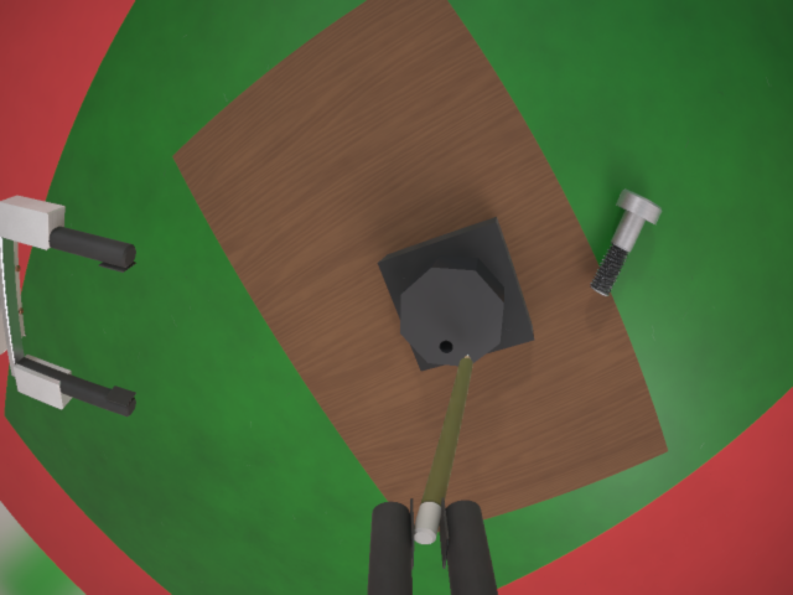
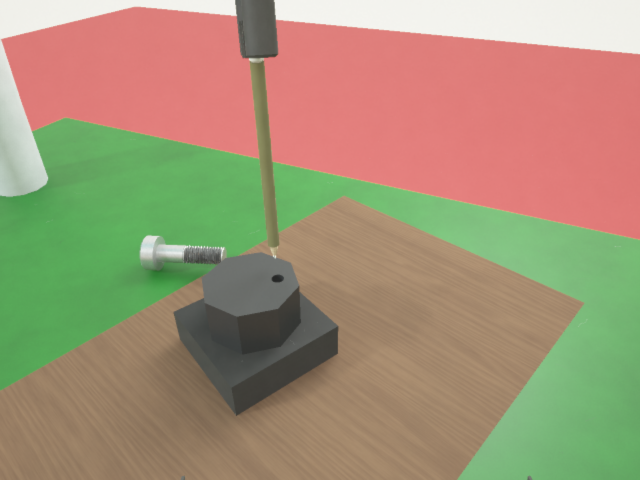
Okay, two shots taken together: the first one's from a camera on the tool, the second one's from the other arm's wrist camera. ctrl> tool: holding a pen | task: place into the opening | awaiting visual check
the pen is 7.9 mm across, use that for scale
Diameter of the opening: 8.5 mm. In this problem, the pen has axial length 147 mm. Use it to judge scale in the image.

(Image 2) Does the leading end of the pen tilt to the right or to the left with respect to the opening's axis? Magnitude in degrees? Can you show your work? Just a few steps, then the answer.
Leading end at (274, 258)
50 mm back along its center line: (269, 195)
If it were straight, that would be at (270, 194)
The difference has a component of 1.0 px to the left
At about 1.6 px/mm, that's 1.0 / 1.6 = 0.6 mm
Its back end leans asin(0.6 / 50) = 1° that way, so its leading end points to the right
Answer: 1° right
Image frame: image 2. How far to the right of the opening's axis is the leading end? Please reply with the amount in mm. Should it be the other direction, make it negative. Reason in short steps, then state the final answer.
Leading end at (274, 258), opening at (277, 278)
Gap along the axis ≈ 6.4 mm
Pushed straight in, it lands at (275, 265)
Its miss has a component of 1.2 px to the left
Scale that way ≈ 1.47 px/mm
Offset = 1.2 / 1.47 = 0.8 mm
Answer: -0.8
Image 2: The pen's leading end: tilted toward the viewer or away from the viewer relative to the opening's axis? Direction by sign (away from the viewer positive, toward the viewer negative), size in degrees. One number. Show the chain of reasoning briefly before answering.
Leading end at (274, 258)
50 mm back along its center line: (269, 195)
If it were straight, that would be at (270, 194)
The difference has a component of 0.3 px toward the viewer
At about 0.79 px/mm, that's 0.3 / 0.79 = 0.4 mm
Its back end leans asin(0.4 / 50) = 0° that way
Answer: 0
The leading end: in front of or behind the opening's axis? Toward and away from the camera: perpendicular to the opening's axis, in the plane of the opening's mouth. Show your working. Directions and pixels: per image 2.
Image 2: leading end at (274, 258), opening at (277, 278)
Image 1: leading end at (468, 355), opening at (446, 346)
Let g be the gap along the axis, d the offset away from image 2's camera, and s the offset to the right in image 2
s ≈ -0.8 mm
In image 2 it looks 13.9 mm out along the axis: 0.77 g + 0.63 d = 13.9
In image 1 it looks 14.0 mm across the axis (right is positive): 1.0 d + 0.08 s = 14.0
Solving: g = 6.5 mm, d = 14.1 mm
Answer: Behind
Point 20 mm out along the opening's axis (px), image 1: (441, 360)
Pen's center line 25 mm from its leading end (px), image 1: (464, 373)
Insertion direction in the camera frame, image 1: [0.23, -0.30, 0.93]
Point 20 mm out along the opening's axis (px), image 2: (275, 254)
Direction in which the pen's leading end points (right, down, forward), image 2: [0.02, 0.81, 0.58]
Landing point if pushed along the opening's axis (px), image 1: (468, 350)
